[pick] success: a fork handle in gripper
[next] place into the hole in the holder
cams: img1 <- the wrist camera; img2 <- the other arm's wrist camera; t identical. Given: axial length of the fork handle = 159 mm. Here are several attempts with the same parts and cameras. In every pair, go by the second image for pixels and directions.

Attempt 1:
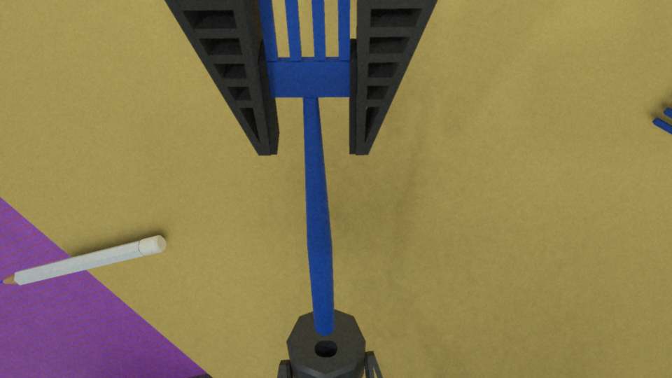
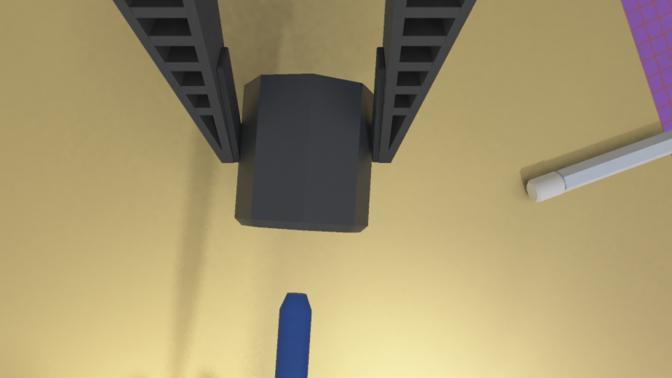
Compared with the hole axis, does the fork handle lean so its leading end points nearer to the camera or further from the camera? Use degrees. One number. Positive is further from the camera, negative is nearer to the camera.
0
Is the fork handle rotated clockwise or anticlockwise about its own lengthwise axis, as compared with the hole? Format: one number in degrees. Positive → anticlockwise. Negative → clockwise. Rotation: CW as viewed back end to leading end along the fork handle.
0
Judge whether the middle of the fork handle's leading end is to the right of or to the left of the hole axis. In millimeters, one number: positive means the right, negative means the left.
0.0
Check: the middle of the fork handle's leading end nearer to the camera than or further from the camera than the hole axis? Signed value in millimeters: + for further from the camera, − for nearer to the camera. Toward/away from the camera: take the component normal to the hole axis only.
0.0
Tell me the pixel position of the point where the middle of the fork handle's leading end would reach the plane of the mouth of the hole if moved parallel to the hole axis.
(301, 229)
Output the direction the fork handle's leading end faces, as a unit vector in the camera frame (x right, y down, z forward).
[0.06, -1.00, 0.05]

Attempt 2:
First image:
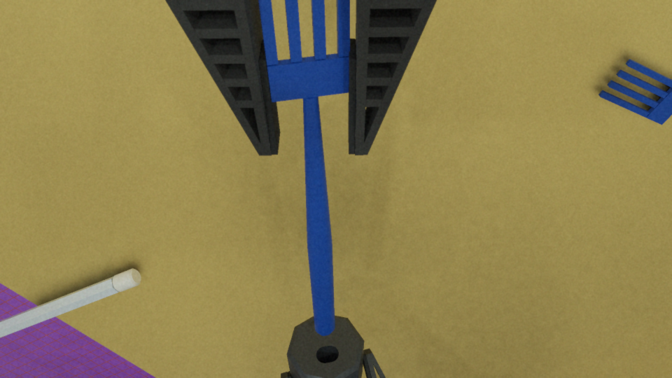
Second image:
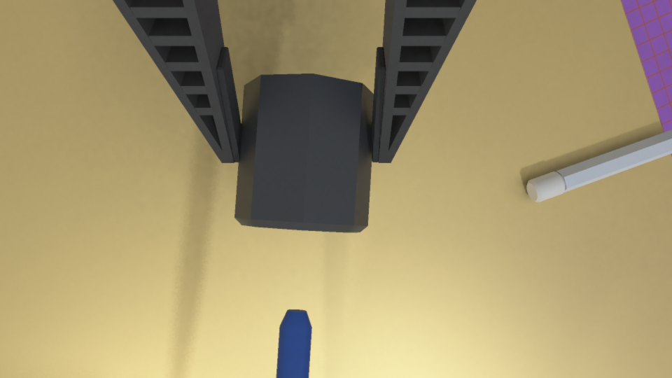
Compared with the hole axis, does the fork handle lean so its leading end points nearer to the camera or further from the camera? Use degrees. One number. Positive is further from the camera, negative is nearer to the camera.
0
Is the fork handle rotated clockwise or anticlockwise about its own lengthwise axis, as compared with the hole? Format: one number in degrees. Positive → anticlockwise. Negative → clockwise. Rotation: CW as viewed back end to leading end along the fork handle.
0
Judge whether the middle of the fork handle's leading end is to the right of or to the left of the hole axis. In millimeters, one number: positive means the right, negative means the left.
0.3
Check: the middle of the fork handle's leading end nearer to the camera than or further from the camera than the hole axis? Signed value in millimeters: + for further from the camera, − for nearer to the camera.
0.5
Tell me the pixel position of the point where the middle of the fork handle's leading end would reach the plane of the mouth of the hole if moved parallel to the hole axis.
(302, 229)
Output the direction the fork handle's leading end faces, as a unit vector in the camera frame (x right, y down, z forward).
[0.06, -1.00, 0.05]

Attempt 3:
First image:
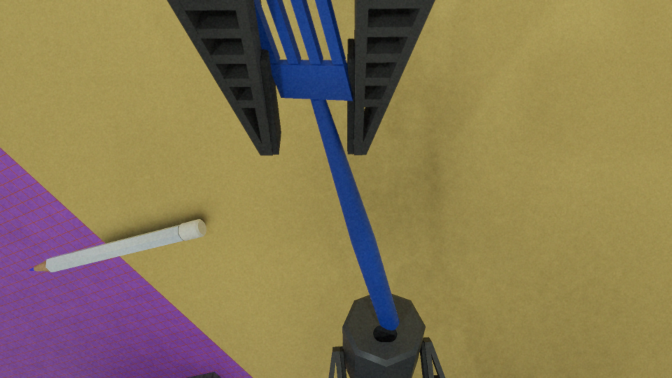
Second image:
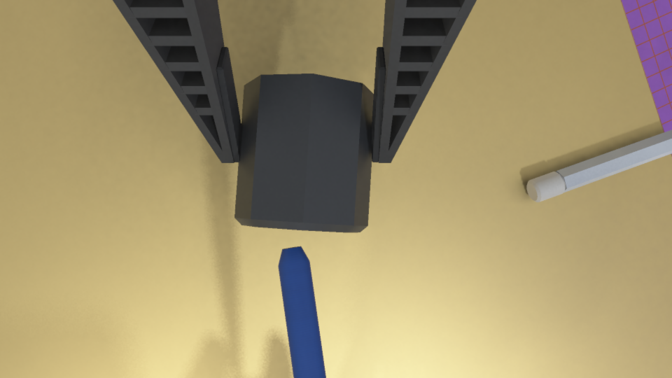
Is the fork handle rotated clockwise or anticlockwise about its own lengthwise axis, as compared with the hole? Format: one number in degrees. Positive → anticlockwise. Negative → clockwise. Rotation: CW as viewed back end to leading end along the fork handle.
-18
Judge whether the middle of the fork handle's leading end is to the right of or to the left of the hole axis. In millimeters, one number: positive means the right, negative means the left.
-2.0
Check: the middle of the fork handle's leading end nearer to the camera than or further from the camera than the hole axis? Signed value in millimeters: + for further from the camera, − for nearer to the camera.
0.9
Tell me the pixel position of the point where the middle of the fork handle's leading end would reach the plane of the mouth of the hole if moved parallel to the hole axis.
(293, 228)
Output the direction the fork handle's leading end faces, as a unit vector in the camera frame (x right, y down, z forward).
[-0.14, -0.99, 0.05]

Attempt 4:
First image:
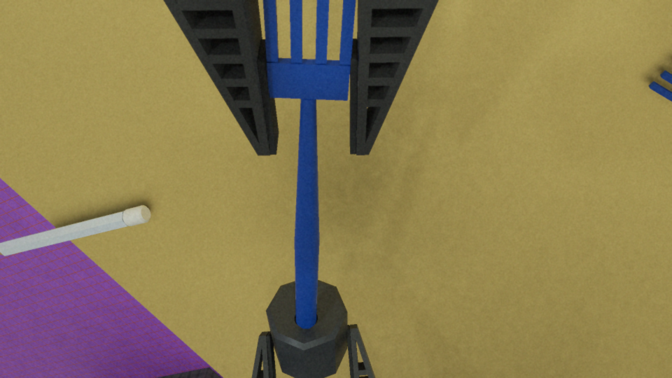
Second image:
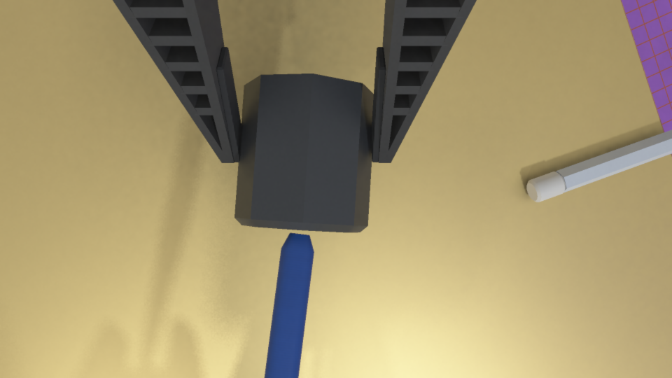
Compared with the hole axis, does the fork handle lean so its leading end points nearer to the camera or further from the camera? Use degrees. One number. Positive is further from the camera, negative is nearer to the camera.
2
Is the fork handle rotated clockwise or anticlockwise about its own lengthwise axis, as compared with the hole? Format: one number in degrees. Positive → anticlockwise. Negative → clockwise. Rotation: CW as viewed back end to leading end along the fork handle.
1
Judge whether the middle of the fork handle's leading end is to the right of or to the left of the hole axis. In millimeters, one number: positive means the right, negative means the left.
-0.2
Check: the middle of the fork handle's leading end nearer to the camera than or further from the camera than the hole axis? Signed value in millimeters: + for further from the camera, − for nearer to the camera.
-3.5
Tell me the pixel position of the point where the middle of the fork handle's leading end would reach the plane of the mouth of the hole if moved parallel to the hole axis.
(300, 229)
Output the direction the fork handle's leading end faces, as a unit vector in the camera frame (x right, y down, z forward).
[0.12, -0.99, 0.09]
